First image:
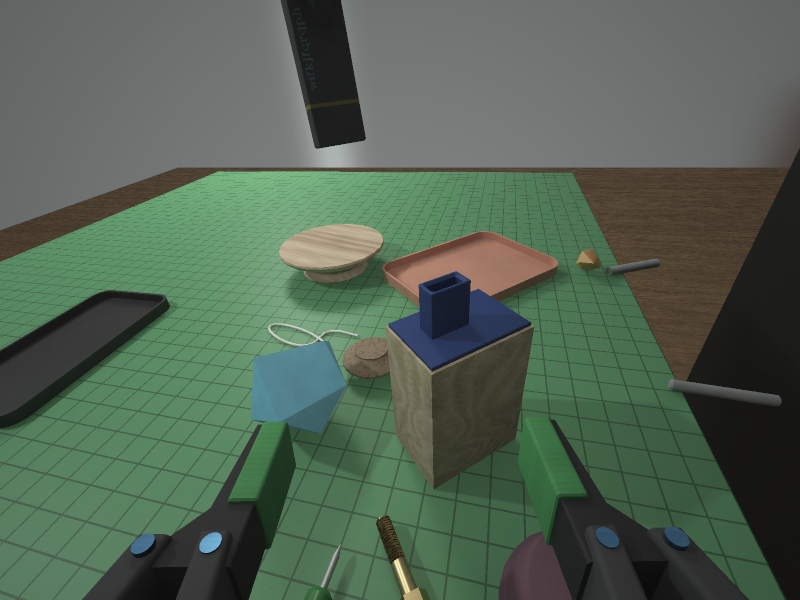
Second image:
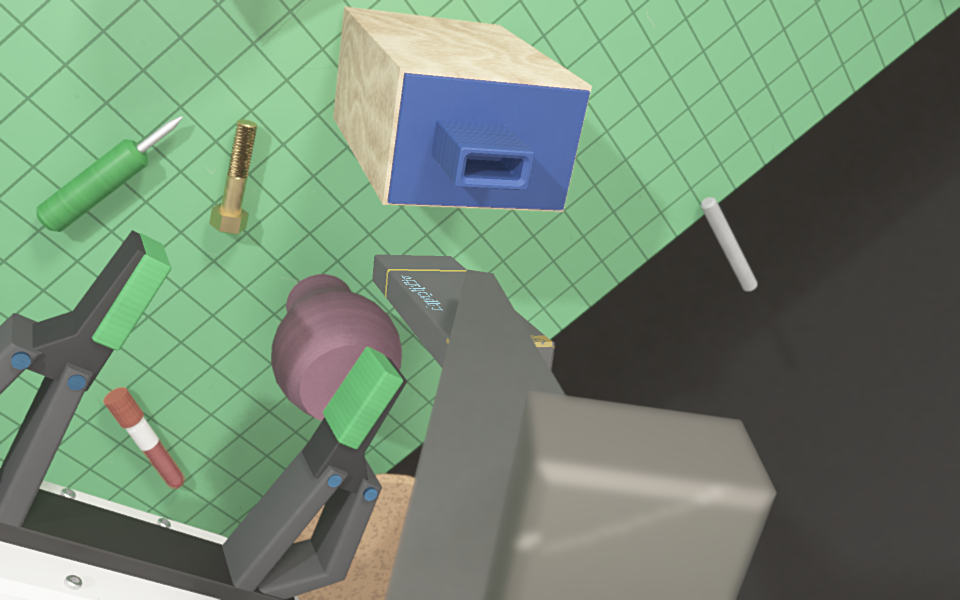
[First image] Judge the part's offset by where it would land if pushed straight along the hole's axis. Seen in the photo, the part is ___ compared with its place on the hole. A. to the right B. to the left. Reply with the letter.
B
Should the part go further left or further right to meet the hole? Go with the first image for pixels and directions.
right
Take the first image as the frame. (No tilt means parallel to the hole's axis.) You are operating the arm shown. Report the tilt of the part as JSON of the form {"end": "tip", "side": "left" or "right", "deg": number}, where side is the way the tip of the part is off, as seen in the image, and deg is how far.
{"end": "tip", "side": "right", "deg": 6}
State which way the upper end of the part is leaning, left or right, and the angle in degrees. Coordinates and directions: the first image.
Left, 6 degrees
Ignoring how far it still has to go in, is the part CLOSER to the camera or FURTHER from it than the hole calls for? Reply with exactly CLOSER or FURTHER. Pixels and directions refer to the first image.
CLOSER
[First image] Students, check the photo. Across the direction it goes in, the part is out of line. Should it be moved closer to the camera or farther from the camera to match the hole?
Farther
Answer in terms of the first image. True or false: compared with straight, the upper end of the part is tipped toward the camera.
False
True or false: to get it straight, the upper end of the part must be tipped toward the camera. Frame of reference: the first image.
True
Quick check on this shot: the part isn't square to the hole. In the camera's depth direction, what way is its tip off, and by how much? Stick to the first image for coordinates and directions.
Toward the camera, 9°
